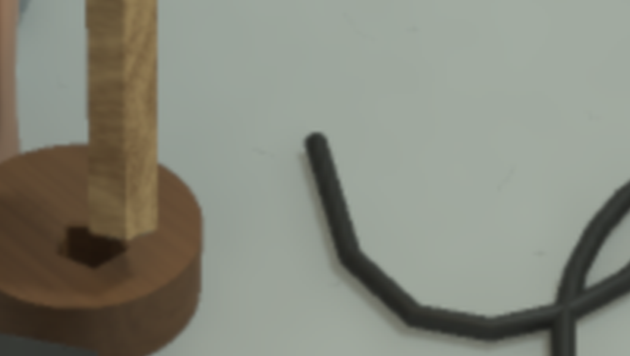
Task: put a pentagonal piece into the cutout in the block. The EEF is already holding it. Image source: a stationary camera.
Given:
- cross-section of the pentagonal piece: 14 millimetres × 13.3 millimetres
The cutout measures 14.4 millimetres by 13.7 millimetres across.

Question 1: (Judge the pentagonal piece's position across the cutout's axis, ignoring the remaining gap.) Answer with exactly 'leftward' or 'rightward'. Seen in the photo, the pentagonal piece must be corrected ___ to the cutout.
leftward
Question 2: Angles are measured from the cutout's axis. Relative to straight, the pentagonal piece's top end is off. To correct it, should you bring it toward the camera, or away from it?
toward
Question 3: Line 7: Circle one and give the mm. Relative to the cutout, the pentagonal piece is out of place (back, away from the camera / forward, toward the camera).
Forward, toward the camera, 6.3 mm
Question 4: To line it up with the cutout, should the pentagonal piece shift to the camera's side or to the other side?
the other side
